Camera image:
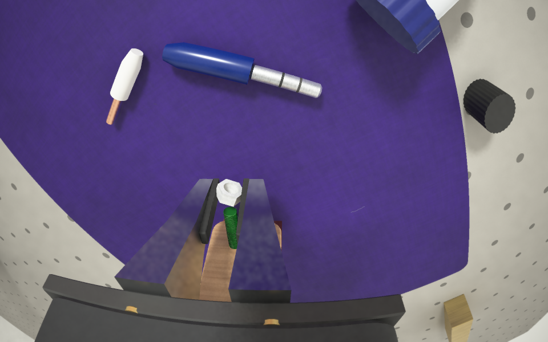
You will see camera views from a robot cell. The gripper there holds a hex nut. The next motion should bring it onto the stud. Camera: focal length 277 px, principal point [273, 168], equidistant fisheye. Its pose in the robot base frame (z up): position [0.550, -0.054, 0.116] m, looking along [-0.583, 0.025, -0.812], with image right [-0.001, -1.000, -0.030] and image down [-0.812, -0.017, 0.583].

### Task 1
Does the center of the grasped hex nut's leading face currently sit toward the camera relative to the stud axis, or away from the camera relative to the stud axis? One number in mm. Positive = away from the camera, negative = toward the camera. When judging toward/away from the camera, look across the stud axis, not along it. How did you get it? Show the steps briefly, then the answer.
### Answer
Leading end at [227, 197], stud at [230, 211]
Gap along the axis ≈ 7.8 mm
Pushed straight on, it lands at [229, 211]
Its miss has a component of 0.0 px away from the camera
Scale that way ≈ 1.64 px/mm
Offset = 0.0 / 1.64 = 0.0 mm
Final answer: 0.0
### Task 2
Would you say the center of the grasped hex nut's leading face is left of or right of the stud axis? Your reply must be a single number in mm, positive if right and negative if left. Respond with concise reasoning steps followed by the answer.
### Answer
Leading end at [227, 197], stud at [230, 211]
Gap along the axis ≈ 7.8 mm
Pushed straight on, it lands at [229, 211]
Its miss has a component of 0.1 px left
Scale that way ≈ 2.37 px/mm
Offset = 0.1 / 2.37 = 0.0 mm
Final answer: 0.0
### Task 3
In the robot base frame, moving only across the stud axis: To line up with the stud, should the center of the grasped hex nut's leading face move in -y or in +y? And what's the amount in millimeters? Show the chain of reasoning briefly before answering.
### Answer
Move right ≈ 0.1 mm, along [0.00, -0.97, -0.25]
Move away from the camera ≈ 0.0 mm, along [0.00, 0.25, -0.97]
y: 0.1 × -0.97 + 0.0 × 0.25 = -0.1 mm
Final answer: -y, 0.1 mm
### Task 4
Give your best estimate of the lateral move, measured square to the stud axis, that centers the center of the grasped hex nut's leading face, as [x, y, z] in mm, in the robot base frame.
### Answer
[0.0, -0.1, 0.0]
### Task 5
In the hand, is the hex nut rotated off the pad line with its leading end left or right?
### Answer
Left
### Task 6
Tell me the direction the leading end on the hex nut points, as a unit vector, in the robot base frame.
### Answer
[-0.93, 0.36, 0.04]
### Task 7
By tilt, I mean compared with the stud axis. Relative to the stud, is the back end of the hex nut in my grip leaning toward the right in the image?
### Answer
Yes
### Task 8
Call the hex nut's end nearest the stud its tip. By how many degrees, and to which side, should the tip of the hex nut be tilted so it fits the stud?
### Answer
21° to the right
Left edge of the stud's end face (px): [223, 212]
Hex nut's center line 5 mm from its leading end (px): [231, 188]
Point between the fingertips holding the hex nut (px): [231, 183]
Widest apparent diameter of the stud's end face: 14 px
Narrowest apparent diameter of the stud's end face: 9 px
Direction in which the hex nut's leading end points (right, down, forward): [-0.37, 0.77, 0.52]
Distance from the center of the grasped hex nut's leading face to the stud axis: 0.1 mm
